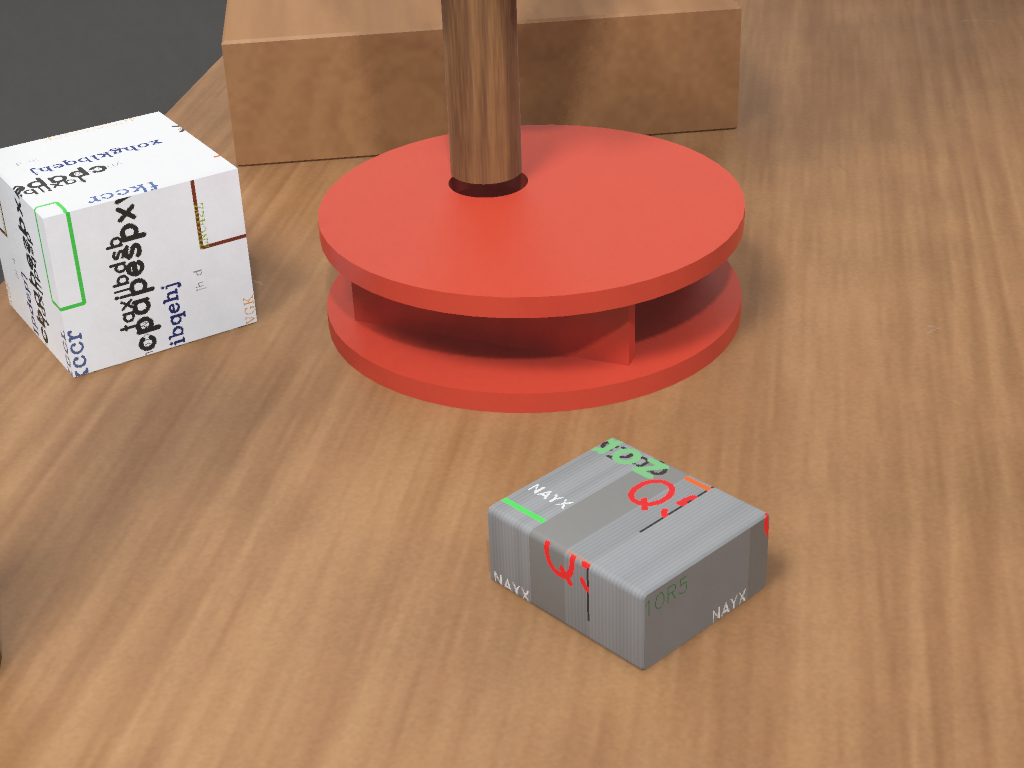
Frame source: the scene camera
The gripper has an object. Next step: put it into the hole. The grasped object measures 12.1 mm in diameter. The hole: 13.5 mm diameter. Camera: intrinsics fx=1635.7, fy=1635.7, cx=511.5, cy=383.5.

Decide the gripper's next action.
It's lined up and straight, so push it straight in.
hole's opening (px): [488, 181]
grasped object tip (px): [486, 170]
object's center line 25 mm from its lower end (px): [479, 25]
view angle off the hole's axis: 67 degrees
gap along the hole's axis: 1.9 mm
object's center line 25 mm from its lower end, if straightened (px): [479, 26]
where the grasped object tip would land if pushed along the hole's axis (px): [486, 180]
